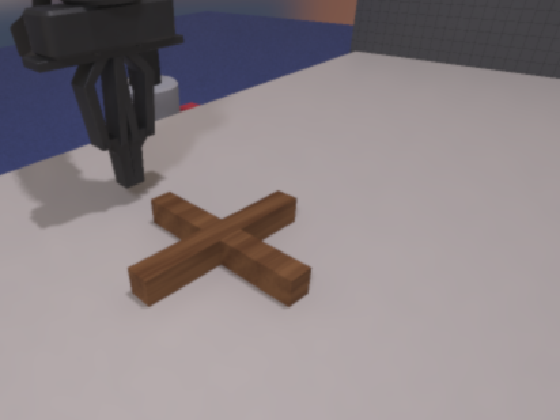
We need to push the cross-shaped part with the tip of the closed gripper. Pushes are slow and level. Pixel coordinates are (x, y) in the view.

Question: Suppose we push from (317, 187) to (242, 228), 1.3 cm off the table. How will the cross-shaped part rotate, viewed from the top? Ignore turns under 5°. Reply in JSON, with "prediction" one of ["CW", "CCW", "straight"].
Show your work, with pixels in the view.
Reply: In the view, it goes mostly left.
The center of mass is at (221, 241).
The push's line passes through the center of mass.
Pushing left, through the center of mass, slides it with almost no turn.
Answer: {"prediction": "straight"}
